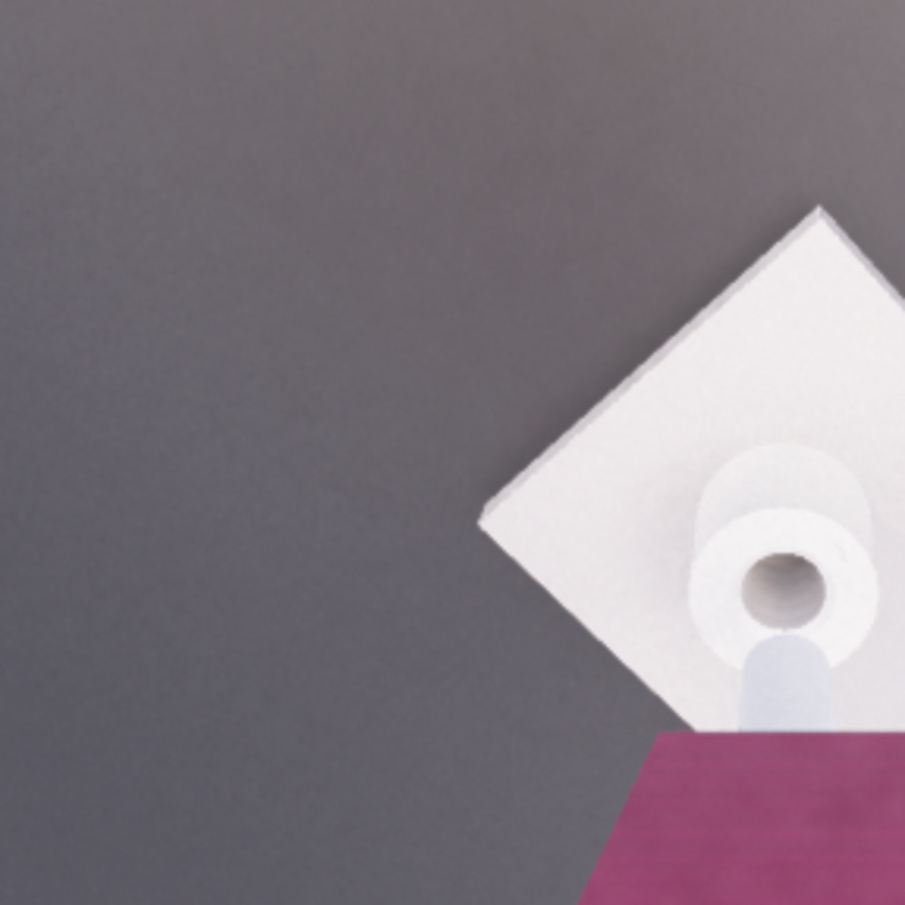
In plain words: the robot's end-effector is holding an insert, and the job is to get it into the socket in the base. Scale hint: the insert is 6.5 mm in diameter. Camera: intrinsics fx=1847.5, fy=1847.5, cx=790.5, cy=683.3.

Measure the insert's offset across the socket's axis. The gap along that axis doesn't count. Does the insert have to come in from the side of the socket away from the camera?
No
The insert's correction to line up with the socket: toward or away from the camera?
Away
